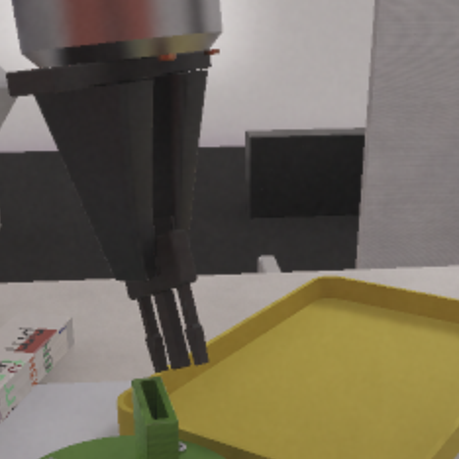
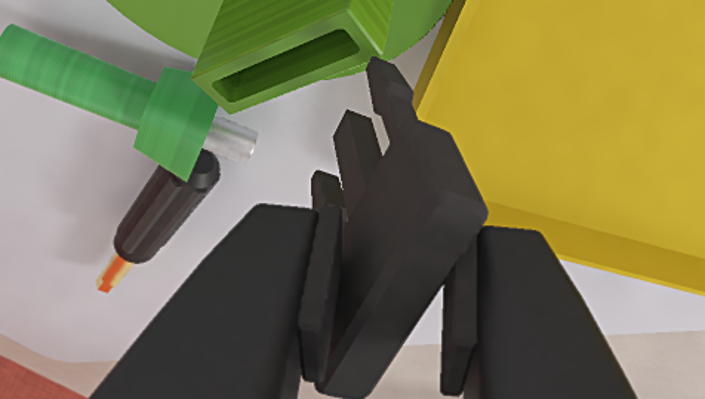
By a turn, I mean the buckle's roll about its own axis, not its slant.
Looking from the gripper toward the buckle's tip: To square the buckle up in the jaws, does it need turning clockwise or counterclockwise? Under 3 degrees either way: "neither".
counterclockwise
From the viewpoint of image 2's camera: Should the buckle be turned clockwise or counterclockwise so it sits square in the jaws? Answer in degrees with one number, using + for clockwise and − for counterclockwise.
-23
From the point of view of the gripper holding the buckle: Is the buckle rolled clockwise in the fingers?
yes
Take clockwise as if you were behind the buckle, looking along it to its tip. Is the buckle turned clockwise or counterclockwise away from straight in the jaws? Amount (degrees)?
clockwise, 23 degrees
